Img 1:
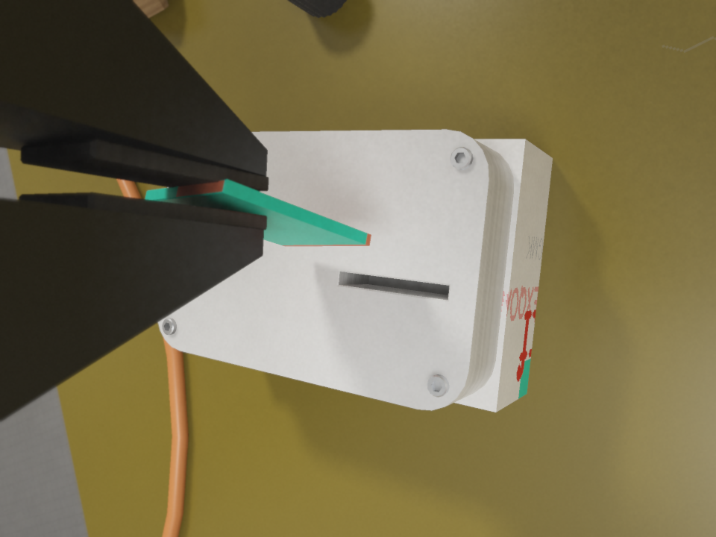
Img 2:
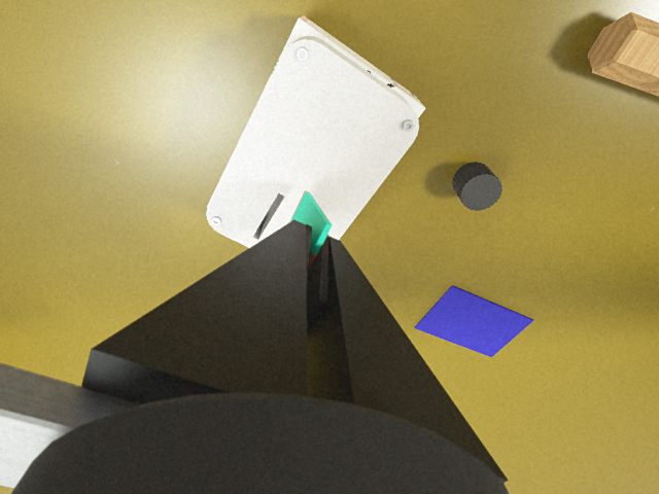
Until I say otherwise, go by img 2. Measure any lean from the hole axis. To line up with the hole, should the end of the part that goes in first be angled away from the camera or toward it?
toward
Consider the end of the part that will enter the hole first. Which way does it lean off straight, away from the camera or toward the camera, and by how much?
Away from the camera, 11°
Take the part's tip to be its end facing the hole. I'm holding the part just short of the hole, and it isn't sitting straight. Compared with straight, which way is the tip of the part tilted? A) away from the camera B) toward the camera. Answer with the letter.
A
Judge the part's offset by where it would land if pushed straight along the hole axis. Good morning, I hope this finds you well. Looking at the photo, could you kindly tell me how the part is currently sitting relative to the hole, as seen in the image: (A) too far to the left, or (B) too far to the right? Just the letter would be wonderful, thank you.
B
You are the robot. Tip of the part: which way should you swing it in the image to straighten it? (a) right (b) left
a
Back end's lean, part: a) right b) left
a
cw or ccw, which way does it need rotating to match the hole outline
cw
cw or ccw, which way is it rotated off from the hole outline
ccw
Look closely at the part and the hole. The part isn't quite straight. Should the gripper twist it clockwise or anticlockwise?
clockwise
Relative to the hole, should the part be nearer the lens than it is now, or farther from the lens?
Farther
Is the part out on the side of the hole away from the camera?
No
